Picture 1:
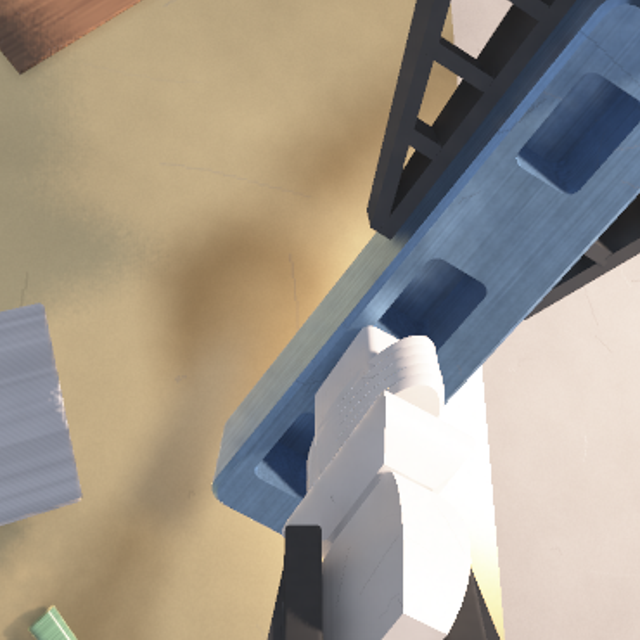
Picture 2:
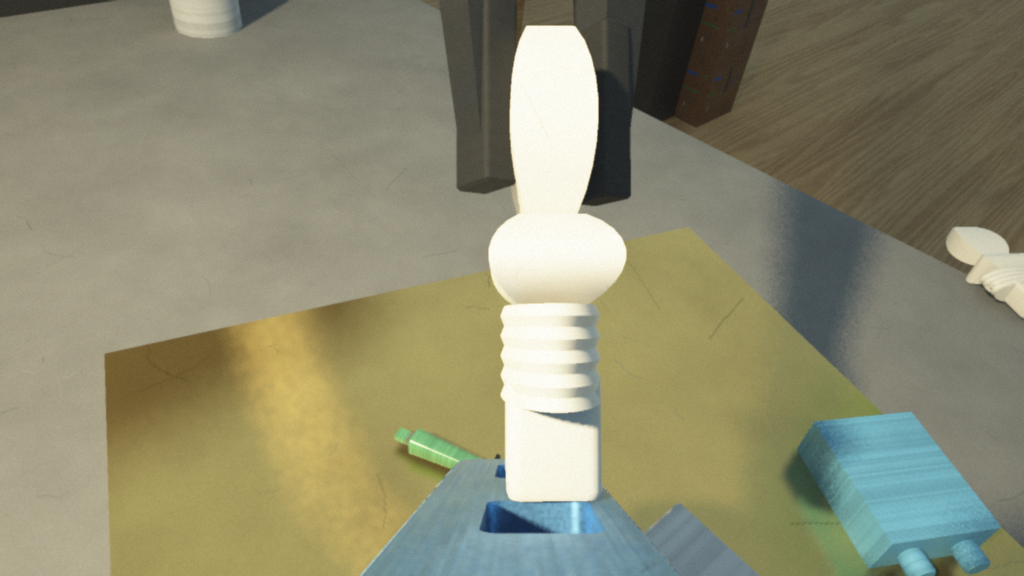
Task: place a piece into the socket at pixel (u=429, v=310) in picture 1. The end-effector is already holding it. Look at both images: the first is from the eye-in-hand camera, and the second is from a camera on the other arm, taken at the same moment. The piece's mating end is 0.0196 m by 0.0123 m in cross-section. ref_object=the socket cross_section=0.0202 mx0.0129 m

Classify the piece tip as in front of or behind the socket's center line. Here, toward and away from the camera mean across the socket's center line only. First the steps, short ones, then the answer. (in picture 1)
Picture 1: tip at [366, 374], socket at [429, 310]
Picture 2: tip at [549, 483], socket at [539, 514]
Let g be the gap along the axis, d the offset away from picture 1's camera, and s the offset to the right in picture 1
s ≈ -12.2 mm
In picture 1 it looks 10.7 mm out along the axis: 0.57 g + 0.82 d + 0.05 s = 10.7
In picture 2 it looks 4.2 mm out along the axis: 0.98 g + 0.14 d - 0.11 s = 4.2
Solving: g = 1.1 mm, d = 13.1 mm
Answer: behind

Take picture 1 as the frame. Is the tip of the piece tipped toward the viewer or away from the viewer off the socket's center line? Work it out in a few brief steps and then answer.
If it were straight, the piece would be seen about 39° from end-on
It's seen about 34° from end-on
Its rear end leans 39 - 34 = 5° toward the viewer, so its tip points away from the viewer
Answer: away

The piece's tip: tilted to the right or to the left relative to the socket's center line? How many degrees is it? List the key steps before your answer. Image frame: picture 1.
Tip at [366, 374]
50 mm back along its center line: [386, 584]
If it were straight, that would be at [364, 607]
The difference has a component of 23.3 px to the right
At about 7.29 px/mm, that's 23.3 / 7.29 = 3.2 mm
Its rear end leans asin(3.2 / 50) = 4° that way, so its tip points to the left
Answer: left, 4°

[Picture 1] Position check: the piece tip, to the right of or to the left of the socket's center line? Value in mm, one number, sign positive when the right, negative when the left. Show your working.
Tip at [366, 374], socket at [429, 310]
Gap along the axis ≈ 1.1 mm
Pushed straight in, it lands at [366, 370]
Its miss has a component of 66.3 px to the left
Scale that way ≈ 5.42 px/mm
Offset = 66.3 / 5.42 = 12.2 mm
Answer: -12.2

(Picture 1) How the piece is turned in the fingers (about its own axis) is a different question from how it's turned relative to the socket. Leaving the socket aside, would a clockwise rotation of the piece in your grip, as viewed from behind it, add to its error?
Yes

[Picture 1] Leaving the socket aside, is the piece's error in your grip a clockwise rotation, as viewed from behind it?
Yes

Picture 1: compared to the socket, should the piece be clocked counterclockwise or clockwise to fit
clockwise

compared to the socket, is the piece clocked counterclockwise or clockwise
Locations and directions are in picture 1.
counterclockwise
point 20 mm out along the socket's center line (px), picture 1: [436, 382]
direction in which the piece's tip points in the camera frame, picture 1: [0.00, -0.32, 0.95]
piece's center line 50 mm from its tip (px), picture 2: [547, 131]
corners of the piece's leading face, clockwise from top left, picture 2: [507, 468], [582, 468], [601, 500], [509, 501]
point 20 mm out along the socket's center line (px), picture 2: [538, 339]
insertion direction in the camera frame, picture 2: [0.00, 0.99, -0.15]
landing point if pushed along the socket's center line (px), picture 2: [549, 491]
